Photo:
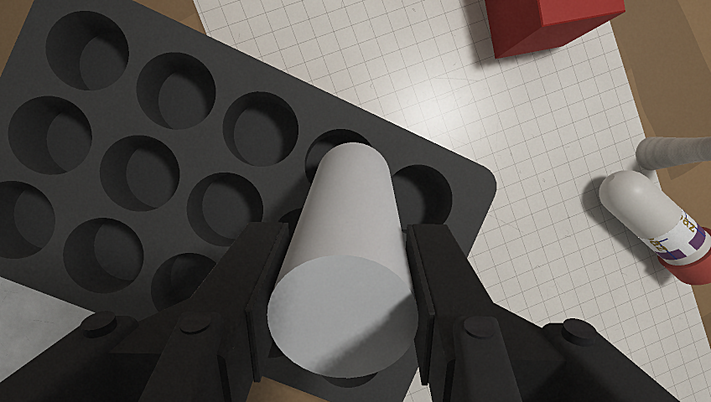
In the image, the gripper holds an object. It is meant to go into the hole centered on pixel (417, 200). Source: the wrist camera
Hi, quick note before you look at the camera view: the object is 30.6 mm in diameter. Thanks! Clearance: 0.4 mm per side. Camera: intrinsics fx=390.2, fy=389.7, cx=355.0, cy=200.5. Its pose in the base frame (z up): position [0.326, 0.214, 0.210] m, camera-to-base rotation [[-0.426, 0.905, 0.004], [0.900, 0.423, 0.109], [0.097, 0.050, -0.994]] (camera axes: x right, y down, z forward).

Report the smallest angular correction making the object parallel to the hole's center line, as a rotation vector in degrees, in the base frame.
[2, -20, 0]

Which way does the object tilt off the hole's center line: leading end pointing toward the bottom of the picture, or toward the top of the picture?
Up

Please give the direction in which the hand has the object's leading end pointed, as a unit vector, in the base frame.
[-0.34, -0.04, -0.94]

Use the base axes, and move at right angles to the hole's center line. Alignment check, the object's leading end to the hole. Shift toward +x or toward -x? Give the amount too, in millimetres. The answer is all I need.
3.9 mm -x

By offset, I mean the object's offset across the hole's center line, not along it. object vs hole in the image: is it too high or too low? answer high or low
high

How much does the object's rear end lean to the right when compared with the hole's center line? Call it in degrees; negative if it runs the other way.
-6.3

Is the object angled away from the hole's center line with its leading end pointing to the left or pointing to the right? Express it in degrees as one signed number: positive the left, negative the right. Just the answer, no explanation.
-6.3

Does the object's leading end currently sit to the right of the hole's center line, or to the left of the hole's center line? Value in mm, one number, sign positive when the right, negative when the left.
-29.2

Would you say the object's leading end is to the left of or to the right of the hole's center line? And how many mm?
29.2 mm left

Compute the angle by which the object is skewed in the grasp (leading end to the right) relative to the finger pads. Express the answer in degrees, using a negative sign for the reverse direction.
0.0
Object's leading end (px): [353, 178]
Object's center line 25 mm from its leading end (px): [351, 201]
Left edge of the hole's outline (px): [382, 200]
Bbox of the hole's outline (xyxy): [382, 164, 452, 235]
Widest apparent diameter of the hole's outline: 71 px
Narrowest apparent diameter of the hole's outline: 69 px
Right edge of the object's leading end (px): [390, 179]

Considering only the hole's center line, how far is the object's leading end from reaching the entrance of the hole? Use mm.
Can't tell exactly when looking along the axis: about 0 to 10 mm. A side view would help.
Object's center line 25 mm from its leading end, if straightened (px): [359, 178]
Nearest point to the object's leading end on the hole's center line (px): [421, 200]
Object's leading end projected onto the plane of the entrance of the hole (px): [351, 178]
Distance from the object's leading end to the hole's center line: 30.7 mm
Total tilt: 20.3 degrees
